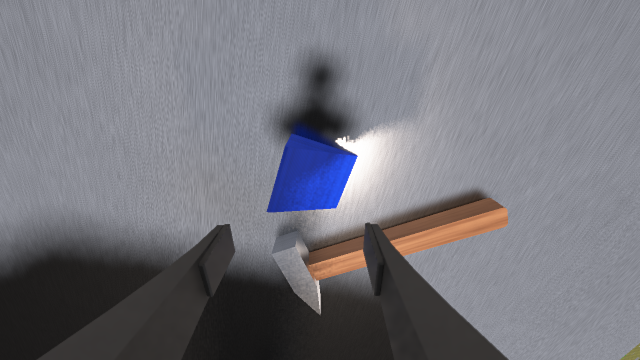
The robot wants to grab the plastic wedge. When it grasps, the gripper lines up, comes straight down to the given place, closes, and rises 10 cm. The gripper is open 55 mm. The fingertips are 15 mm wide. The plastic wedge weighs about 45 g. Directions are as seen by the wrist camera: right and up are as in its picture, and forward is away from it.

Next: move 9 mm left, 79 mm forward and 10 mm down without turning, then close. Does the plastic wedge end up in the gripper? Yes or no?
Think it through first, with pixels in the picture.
Open fingertips: [260, 225] and [331, 224]
Their height above the table: 21 mm
Way in: clear.
Between the pads: nothing. They close 6 mm to the side of it.
Answer: No

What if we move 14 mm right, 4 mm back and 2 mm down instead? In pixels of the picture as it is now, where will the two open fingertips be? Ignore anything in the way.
[264, 244] and [401, 243]

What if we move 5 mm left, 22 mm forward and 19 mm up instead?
[238, 191] and [345, 190]

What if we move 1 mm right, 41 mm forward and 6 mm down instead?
[260, 229] and [352, 229]

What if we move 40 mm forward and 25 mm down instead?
[258, 263] and [350, 262]
